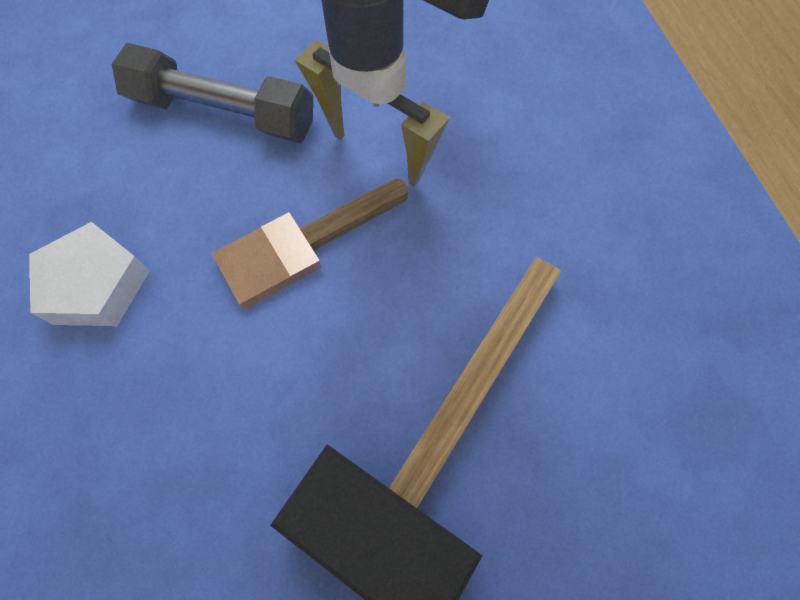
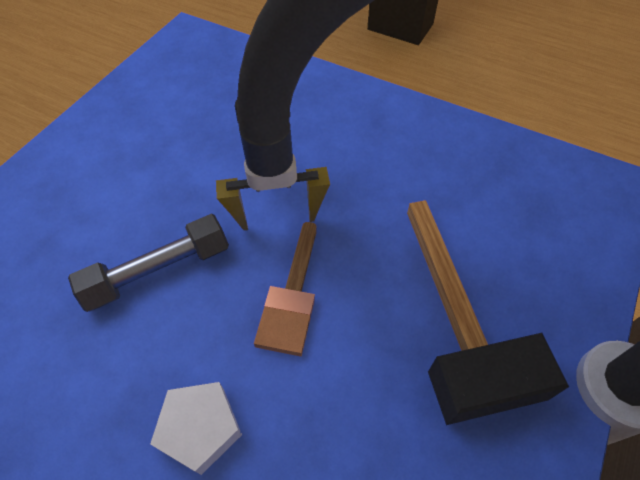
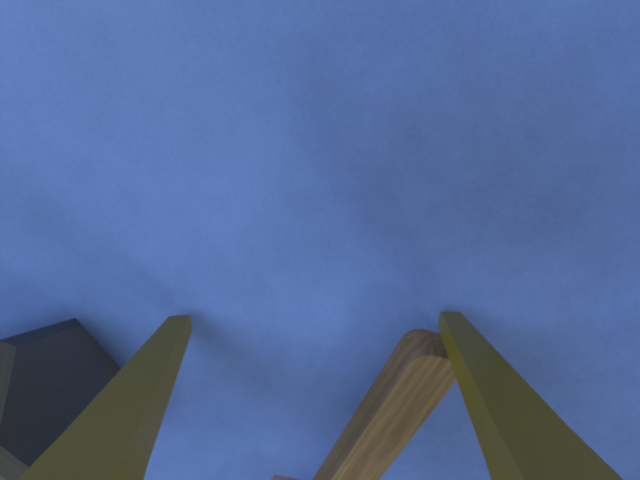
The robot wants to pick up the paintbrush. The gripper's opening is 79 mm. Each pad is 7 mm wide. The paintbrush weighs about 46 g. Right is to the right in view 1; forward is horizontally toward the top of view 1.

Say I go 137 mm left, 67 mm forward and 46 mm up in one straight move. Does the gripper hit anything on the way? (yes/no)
yes
